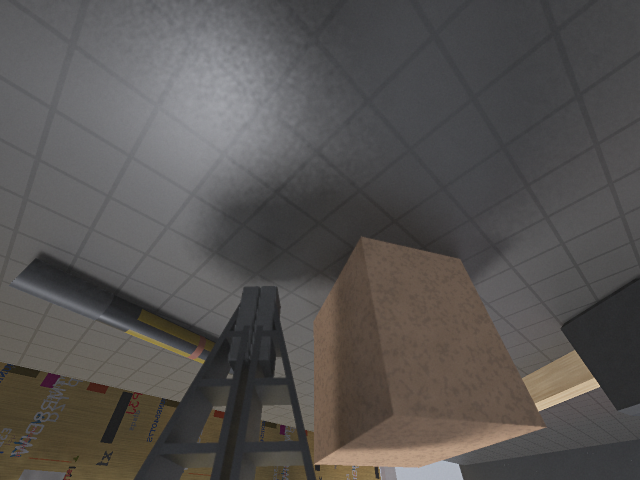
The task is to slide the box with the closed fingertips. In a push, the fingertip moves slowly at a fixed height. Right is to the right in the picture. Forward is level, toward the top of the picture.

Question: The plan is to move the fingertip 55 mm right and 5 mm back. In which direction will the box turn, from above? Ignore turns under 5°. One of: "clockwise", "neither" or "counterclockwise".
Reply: clockwise

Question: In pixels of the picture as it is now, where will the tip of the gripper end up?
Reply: (367, 301)

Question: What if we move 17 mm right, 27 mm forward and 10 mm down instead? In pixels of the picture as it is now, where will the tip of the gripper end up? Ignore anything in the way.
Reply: (292, 246)

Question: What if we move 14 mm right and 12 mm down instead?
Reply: (290, 278)
